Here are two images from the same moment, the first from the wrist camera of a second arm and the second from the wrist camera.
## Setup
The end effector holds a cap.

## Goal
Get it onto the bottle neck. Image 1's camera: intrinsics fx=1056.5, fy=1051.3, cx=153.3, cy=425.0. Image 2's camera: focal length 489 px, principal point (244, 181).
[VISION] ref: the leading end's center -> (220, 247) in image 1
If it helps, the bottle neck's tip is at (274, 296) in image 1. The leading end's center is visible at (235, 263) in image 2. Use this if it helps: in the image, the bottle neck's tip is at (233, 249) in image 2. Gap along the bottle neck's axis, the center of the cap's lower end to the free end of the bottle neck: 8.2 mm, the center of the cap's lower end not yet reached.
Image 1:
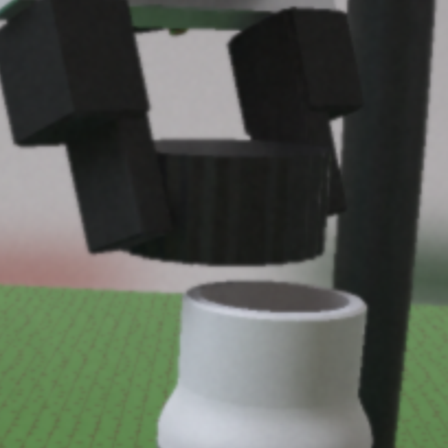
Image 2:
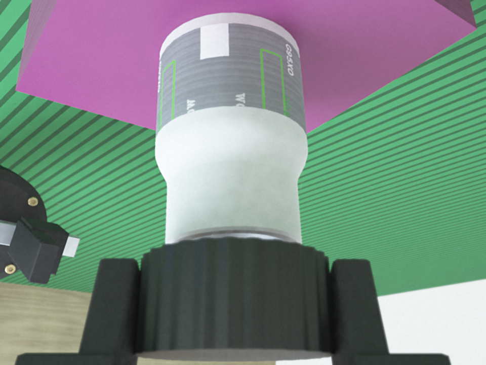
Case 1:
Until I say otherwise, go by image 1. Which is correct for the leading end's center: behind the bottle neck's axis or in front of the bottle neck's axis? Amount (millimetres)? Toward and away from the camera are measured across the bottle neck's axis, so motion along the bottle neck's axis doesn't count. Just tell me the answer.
Behind, 12.2 mm

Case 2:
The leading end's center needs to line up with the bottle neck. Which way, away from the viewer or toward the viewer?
Toward

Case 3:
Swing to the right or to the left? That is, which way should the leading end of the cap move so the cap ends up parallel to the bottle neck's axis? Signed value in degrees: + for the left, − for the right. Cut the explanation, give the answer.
1

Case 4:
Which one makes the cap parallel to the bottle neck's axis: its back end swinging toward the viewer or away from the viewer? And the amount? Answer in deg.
Away, 1 degree

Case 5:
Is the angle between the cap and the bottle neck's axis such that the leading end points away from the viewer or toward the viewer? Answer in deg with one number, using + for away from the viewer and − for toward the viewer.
1

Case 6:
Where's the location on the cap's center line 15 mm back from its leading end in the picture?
(223, 179)

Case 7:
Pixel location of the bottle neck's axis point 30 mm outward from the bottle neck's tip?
(284, 153)

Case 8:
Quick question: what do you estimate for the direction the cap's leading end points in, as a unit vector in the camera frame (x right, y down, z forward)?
[-0.02, 0.94, 0.33]

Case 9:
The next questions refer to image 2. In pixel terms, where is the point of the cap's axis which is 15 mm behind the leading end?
(234, 325)

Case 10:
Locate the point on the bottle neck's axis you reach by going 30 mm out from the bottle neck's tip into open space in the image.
(236, 359)

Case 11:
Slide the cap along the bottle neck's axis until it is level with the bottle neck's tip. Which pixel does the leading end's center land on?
(234, 231)

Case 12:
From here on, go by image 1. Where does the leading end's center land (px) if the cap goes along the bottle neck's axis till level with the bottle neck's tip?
(218, 283)

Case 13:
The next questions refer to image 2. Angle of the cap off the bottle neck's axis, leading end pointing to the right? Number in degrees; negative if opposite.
2

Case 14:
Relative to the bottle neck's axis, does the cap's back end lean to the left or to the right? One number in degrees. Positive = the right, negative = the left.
-2
